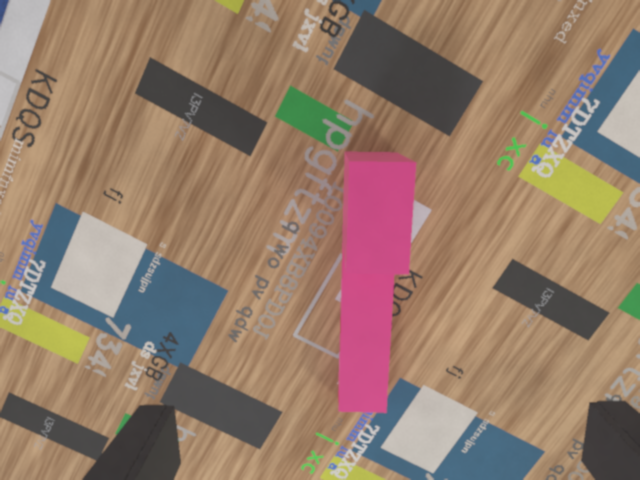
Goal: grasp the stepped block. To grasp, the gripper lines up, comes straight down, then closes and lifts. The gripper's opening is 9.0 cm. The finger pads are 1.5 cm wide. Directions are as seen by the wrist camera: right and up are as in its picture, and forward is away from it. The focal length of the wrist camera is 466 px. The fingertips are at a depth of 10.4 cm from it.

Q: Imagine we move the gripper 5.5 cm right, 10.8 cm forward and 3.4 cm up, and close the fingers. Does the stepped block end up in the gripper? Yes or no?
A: No

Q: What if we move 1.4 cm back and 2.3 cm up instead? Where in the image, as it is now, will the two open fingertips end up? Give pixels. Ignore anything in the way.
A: [157, 344] and [624, 339]

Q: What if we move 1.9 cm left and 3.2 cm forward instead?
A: [148, 388] and [456, 385]
